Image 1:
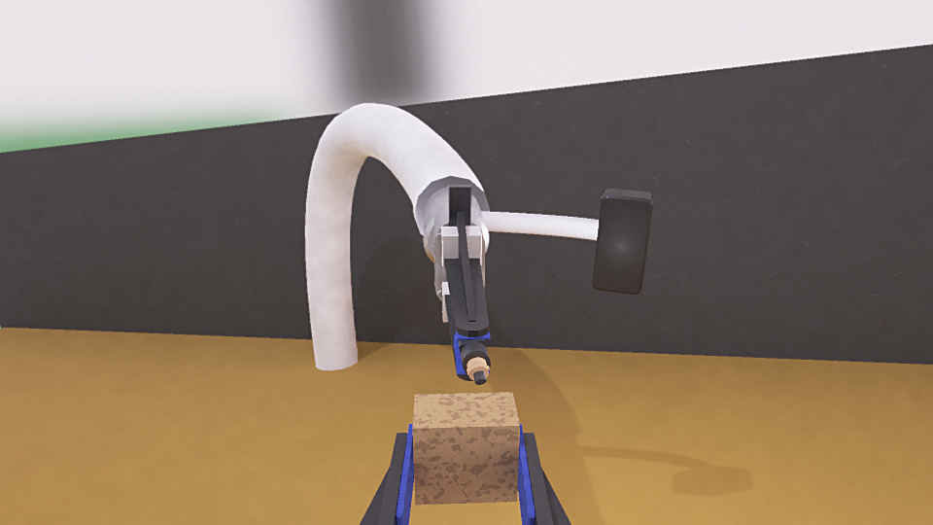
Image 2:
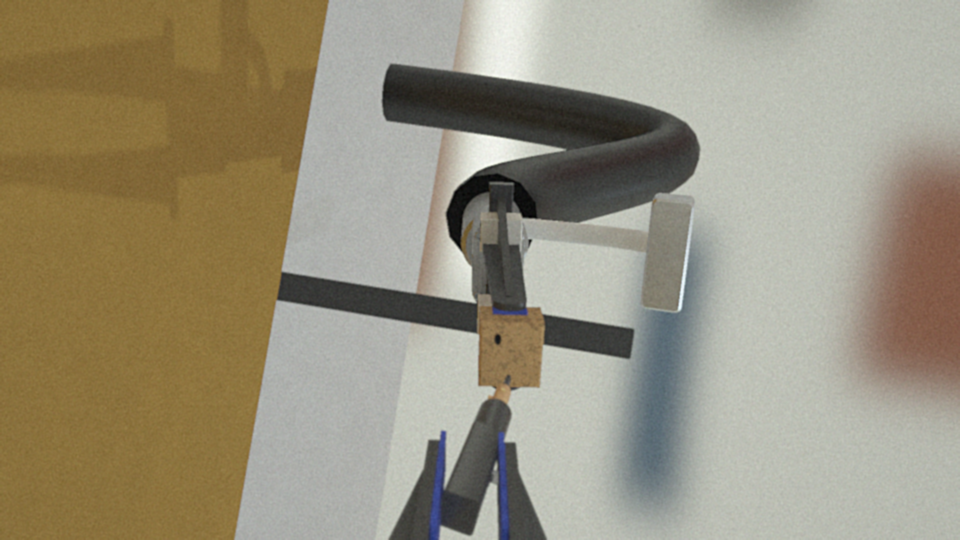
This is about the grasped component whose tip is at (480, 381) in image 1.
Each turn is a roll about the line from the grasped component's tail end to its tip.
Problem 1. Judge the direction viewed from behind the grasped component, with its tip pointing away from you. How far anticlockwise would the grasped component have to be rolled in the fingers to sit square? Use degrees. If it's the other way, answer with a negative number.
+11
